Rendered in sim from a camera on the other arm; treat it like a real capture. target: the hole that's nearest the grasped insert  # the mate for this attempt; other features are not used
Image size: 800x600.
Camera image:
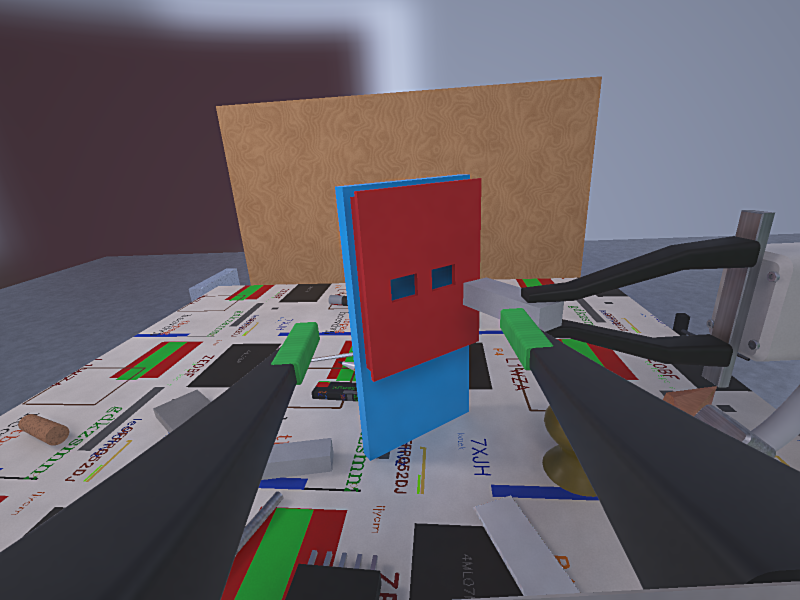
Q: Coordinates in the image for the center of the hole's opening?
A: (443, 277)

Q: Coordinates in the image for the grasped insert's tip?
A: (474, 290)

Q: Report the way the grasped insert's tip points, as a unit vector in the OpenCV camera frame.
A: [-0.55, -0.26, 0.80]

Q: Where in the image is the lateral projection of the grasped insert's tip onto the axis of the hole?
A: (471, 286)

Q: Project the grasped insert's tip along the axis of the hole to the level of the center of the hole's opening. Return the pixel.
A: (446, 281)

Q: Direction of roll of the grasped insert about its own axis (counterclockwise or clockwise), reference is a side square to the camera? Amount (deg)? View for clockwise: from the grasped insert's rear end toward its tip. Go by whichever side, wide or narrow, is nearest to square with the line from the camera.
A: counterclockwise, 25 degrees

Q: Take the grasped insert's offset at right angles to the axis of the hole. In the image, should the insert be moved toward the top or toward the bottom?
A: Top

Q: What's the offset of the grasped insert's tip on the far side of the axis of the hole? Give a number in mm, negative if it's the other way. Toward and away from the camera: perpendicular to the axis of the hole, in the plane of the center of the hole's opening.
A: 3.6
